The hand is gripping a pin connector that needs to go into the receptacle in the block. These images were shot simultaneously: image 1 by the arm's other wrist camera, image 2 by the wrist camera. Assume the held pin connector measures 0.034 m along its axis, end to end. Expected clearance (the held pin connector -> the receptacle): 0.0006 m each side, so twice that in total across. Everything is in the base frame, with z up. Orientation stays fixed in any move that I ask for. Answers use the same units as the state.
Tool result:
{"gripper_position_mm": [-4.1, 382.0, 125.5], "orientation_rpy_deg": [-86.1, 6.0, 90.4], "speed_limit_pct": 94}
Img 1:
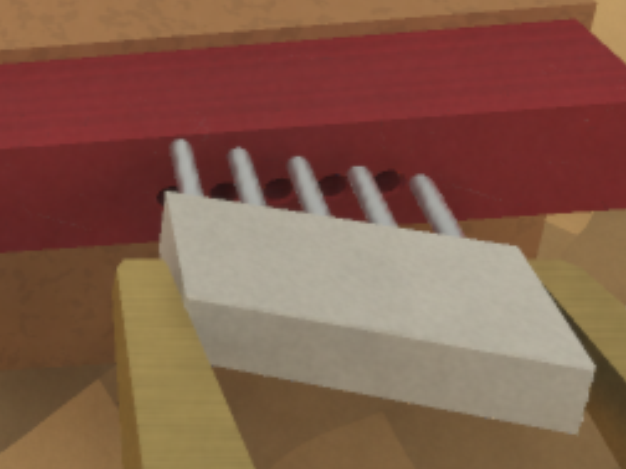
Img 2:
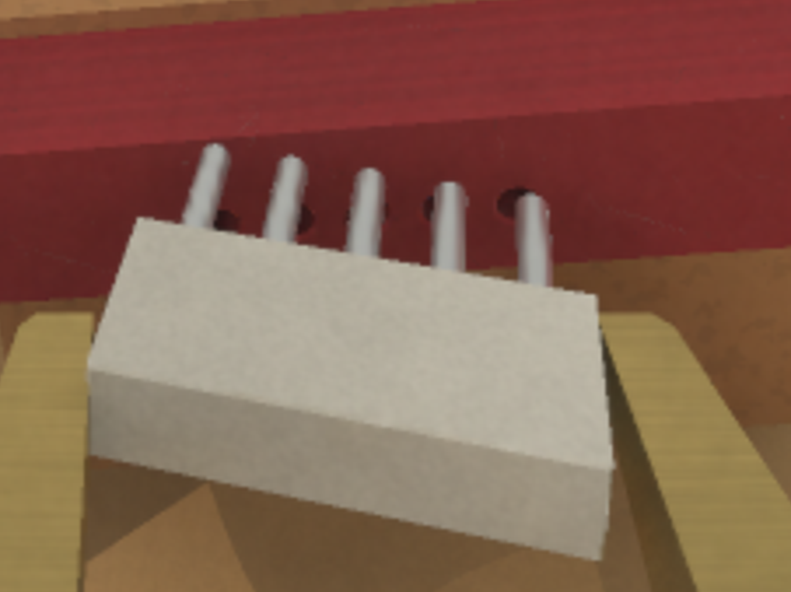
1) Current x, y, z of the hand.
[-4.1, 382.0, 125.5]
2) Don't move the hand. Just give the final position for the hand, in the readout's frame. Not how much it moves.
[-4.1, 382.0, 125.5]
